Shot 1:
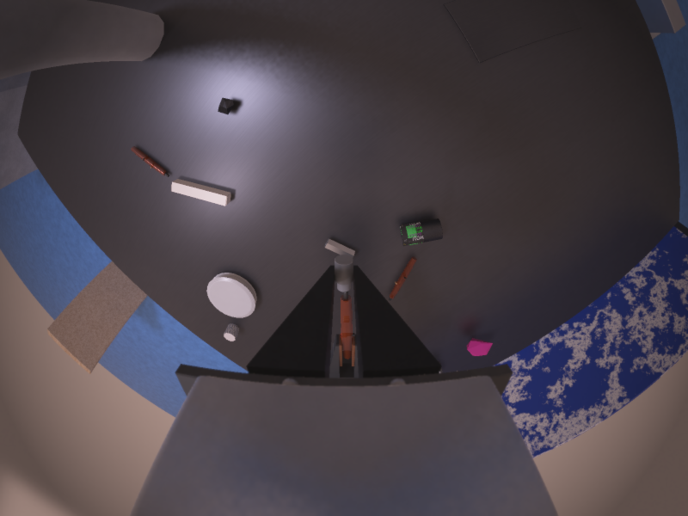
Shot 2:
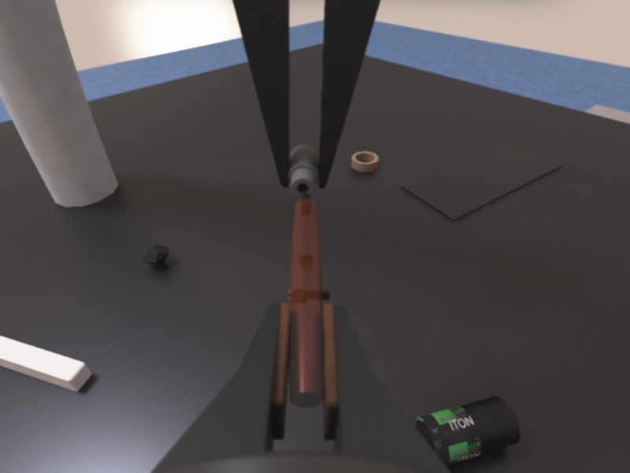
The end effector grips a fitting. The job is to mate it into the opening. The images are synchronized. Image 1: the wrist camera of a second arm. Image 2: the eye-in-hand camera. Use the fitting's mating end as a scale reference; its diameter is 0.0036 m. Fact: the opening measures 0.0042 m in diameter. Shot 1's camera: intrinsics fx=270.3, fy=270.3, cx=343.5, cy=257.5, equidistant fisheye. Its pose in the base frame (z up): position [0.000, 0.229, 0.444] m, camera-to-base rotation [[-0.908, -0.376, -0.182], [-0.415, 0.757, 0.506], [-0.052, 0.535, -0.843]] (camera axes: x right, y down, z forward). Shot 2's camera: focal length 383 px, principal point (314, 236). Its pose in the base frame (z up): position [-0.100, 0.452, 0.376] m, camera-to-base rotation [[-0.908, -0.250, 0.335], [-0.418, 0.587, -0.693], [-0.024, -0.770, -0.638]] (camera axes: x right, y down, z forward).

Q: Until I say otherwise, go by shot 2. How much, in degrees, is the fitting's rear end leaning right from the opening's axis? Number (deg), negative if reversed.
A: 1
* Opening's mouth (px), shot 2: (303, 188)
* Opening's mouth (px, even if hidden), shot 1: (344, 287)
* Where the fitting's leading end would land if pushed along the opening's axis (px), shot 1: (345, 286)
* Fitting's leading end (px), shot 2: (306, 196)
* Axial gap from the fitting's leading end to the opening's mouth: 3.9 mm
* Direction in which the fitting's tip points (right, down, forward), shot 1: [-0.02, -0.83, -0.56]
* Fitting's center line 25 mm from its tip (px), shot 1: (346, 315)
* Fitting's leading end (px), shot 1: (345, 291)
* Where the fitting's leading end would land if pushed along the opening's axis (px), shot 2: (306, 191)
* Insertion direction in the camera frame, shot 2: [0.00, -0.65, 0.76]
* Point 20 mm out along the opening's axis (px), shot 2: (301, 220)
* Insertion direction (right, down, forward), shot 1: [0.00, -0.84, -0.55]
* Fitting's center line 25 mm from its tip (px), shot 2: (306, 240)
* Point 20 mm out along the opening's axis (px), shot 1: (344, 308)

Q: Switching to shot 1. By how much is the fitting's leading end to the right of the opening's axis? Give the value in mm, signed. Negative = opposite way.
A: 1.3

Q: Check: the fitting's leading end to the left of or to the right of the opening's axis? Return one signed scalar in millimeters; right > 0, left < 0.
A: 1.3
